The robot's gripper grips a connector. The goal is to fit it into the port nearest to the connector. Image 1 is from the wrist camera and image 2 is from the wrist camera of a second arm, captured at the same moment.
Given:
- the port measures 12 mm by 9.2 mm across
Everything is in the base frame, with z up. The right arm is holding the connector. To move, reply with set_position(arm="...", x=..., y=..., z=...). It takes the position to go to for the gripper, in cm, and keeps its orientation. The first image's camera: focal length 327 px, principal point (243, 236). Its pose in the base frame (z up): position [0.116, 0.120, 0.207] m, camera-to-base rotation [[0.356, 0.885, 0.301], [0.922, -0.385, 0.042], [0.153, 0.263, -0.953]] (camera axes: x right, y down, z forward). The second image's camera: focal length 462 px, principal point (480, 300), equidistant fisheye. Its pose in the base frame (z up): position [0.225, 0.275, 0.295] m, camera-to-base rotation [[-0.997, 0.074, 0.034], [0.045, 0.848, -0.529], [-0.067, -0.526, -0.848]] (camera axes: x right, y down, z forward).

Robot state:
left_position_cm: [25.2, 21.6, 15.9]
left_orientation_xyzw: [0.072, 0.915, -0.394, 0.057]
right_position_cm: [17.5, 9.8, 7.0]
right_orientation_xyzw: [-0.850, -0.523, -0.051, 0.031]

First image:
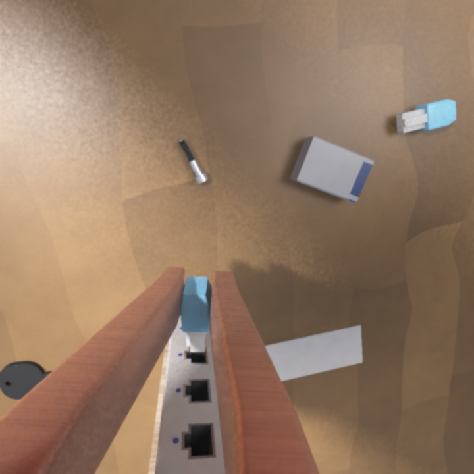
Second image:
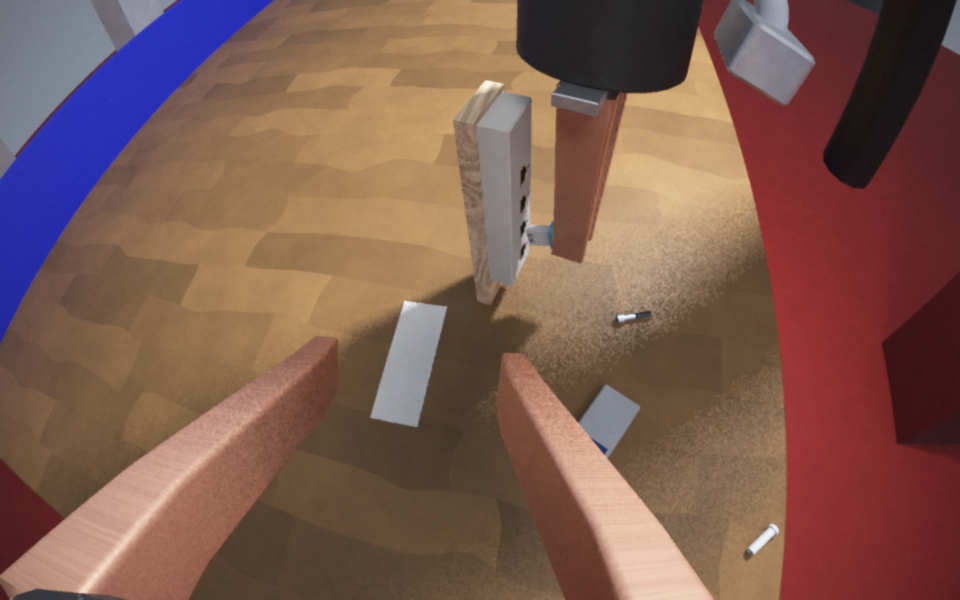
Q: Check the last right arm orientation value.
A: [-0.850, -0.523, -0.051, 0.031]
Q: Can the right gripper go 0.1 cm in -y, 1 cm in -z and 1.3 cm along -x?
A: set_position(arm="right", x=16.2, y=9.7, z=6.0)
